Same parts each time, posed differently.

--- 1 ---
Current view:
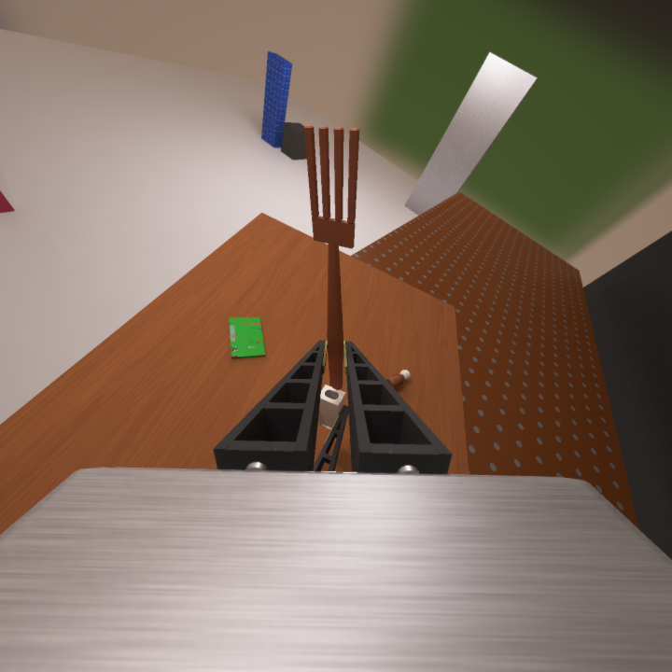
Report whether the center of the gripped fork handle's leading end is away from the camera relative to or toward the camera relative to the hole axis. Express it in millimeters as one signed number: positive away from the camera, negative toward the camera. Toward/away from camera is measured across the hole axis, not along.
3
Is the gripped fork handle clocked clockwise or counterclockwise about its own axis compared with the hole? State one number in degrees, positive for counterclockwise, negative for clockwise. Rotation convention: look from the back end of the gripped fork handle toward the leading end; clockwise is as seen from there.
0
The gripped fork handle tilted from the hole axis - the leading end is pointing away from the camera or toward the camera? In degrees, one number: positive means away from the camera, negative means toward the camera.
9
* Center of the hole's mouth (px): (331, 394)
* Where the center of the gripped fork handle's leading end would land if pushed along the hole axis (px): (336, 392)

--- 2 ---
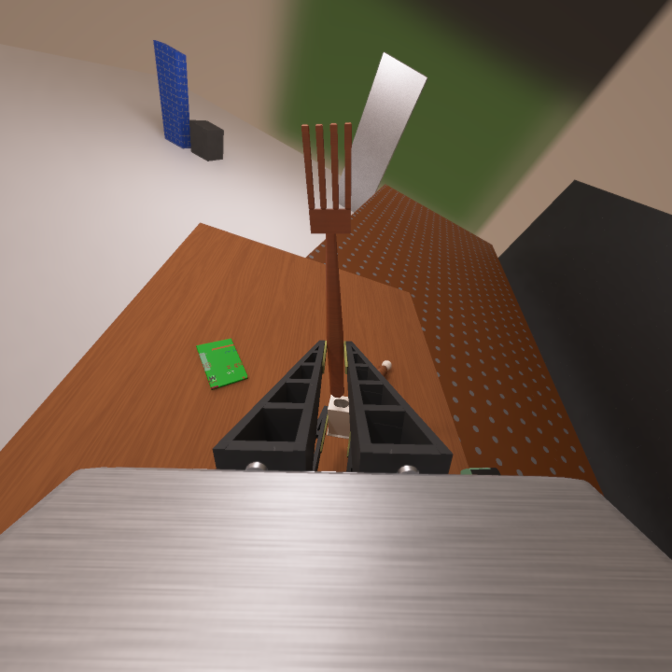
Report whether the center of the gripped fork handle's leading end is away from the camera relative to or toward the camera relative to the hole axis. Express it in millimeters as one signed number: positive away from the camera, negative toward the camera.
1
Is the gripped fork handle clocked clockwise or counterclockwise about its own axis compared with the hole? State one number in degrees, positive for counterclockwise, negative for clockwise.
3
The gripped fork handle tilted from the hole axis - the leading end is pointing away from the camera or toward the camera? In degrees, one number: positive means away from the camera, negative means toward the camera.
0
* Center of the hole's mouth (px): (341, 403)
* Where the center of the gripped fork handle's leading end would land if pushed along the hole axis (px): (337, 401)

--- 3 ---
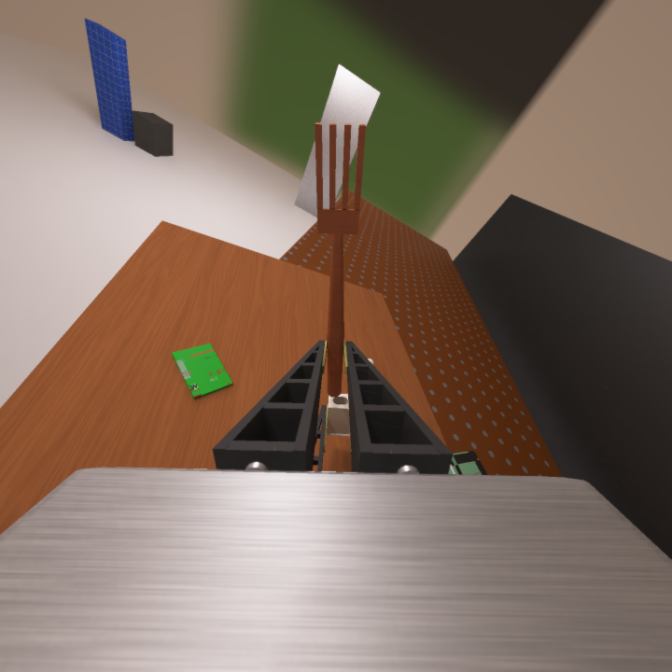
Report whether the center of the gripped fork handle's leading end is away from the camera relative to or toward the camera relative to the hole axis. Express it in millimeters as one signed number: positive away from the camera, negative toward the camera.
-1
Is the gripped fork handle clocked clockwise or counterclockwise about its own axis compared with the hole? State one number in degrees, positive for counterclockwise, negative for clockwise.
1
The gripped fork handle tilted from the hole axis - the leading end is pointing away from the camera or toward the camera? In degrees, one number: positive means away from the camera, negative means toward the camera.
1
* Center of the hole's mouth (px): (340, 400)
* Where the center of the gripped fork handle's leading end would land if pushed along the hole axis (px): (333, 400)

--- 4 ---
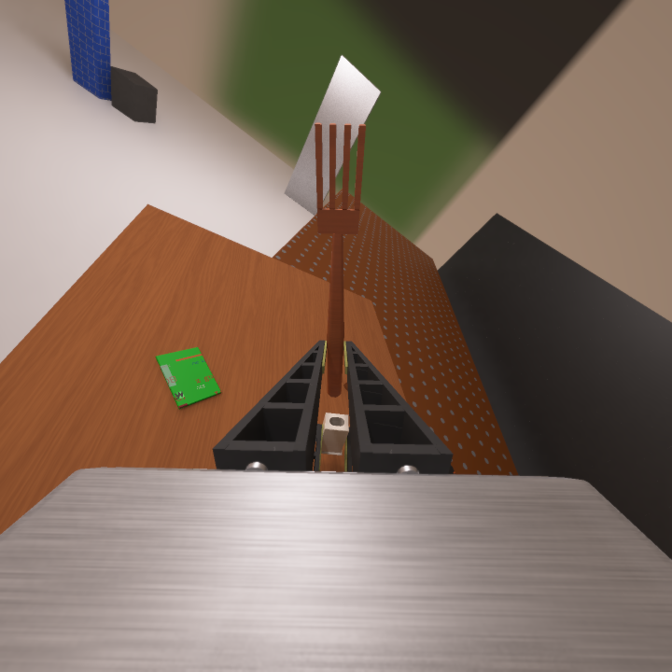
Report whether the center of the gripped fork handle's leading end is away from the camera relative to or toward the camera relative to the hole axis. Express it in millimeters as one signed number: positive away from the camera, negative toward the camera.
9
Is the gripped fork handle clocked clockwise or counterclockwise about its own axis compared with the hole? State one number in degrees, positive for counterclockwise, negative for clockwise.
0
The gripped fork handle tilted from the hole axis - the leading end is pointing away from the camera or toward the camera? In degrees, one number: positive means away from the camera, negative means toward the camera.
2
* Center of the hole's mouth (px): (337, 421)
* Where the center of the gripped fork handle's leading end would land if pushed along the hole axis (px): (330, 408)

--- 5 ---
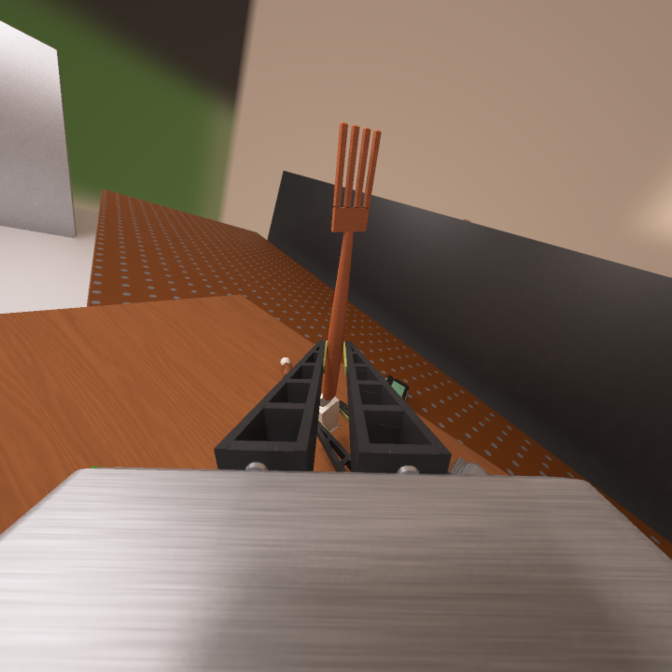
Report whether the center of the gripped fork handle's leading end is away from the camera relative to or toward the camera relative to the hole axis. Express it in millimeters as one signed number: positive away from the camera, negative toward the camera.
-4
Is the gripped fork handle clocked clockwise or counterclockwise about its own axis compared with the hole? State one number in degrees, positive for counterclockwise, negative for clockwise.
-14
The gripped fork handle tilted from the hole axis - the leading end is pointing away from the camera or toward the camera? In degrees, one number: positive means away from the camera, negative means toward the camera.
-4
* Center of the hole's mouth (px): (324, 401)
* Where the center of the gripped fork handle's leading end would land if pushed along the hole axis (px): (328, 405)

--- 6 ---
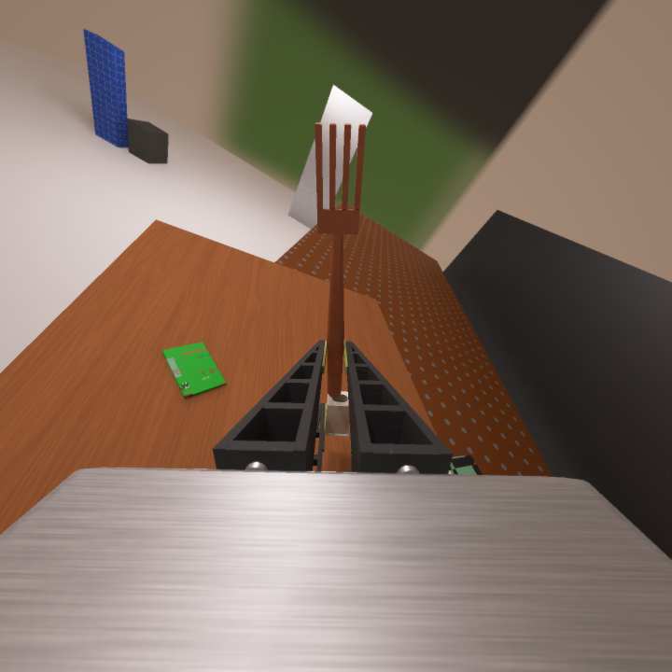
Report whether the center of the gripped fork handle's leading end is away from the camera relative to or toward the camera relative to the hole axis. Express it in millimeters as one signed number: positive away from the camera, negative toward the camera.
2
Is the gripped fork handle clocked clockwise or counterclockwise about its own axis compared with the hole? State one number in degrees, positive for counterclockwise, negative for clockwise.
0
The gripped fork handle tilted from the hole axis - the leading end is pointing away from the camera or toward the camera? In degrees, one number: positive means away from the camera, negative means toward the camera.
4
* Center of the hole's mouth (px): (339, 398)
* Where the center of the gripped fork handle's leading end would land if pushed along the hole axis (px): (334, 395)

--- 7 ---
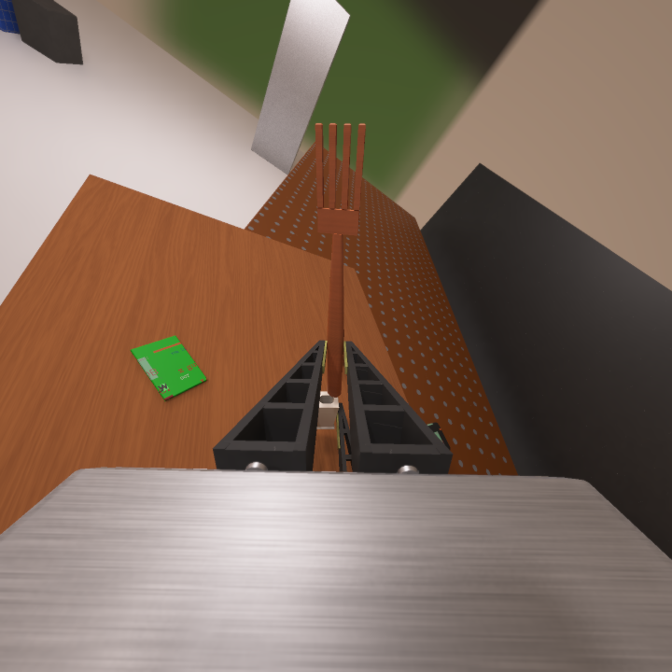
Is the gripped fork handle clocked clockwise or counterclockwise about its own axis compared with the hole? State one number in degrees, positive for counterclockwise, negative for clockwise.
-17
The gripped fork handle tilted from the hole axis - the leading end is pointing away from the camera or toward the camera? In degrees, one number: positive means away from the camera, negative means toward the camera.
-5
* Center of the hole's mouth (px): (326, 399)
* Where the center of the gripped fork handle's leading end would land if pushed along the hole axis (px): (332, 400)

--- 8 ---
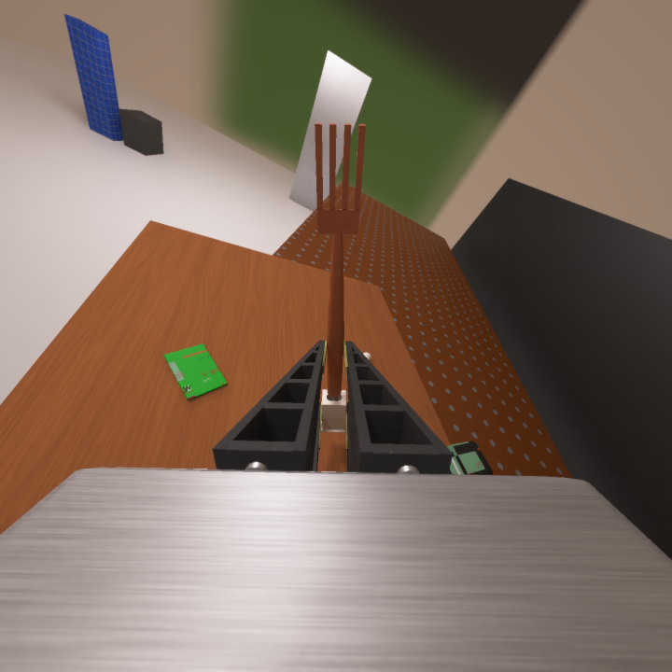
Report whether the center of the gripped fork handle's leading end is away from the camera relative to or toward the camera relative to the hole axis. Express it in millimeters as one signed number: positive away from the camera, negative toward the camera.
0
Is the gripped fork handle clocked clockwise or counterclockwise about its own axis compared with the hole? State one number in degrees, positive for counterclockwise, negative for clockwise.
0
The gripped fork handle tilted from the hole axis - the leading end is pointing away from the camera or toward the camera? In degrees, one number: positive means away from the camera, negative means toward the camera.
0
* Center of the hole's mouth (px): (334, 396)
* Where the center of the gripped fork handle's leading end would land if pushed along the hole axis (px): (334, 396)
